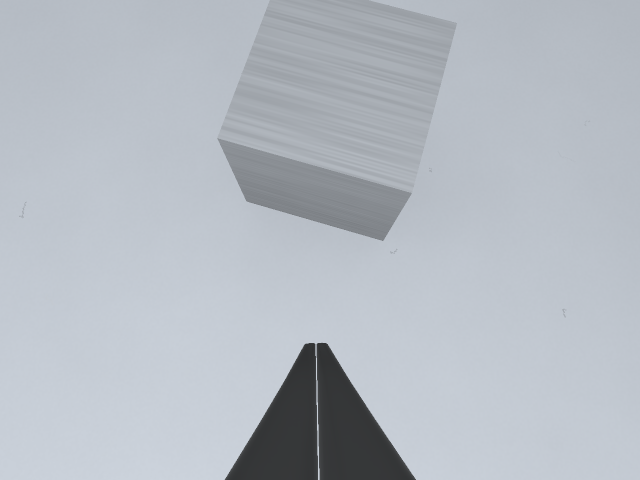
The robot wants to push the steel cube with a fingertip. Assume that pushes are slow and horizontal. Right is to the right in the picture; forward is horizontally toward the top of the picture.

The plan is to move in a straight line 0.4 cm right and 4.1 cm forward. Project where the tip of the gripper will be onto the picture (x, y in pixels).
(332, 171)

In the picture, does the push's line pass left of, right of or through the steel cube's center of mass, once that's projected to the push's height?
Through it

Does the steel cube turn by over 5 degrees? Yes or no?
No

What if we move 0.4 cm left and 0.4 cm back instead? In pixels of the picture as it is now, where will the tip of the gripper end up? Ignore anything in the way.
(296, 373)

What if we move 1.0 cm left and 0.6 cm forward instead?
(266, 325)
